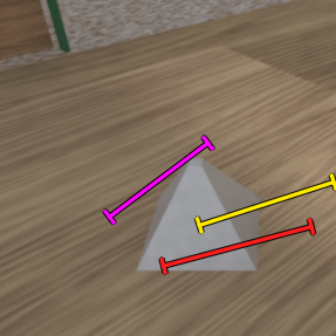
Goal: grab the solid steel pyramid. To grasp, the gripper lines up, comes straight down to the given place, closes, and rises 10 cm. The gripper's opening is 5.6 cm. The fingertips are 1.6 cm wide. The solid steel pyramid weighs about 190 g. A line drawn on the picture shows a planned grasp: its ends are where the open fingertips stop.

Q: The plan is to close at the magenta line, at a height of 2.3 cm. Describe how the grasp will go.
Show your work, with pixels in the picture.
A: Open fingertips: [109, 216] and [207, 143]
Way in: clear.
The fingers overlap it by 0.5 cm from their tips.
They meet a corner or a slope.
That's too steep for friction to hold.
Answer: It slips out of the fingers as they lift.
